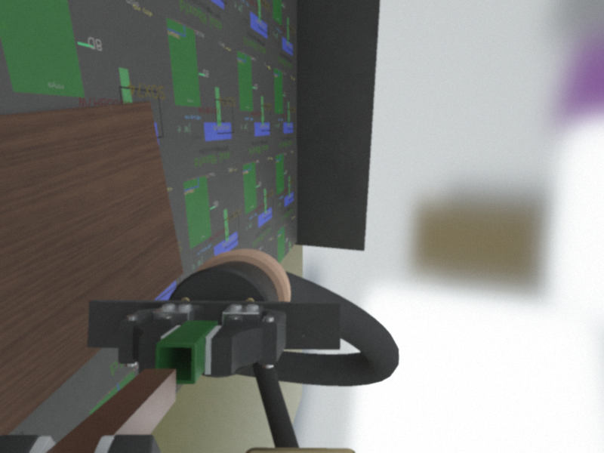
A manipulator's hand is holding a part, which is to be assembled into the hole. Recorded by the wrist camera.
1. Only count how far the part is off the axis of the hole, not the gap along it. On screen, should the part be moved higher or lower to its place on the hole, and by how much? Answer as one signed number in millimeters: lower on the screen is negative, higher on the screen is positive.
+3.8 mm
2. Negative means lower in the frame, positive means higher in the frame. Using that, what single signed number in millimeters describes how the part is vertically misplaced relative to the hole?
-3.8 mm
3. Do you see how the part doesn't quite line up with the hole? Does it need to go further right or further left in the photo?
It needs to go further right.
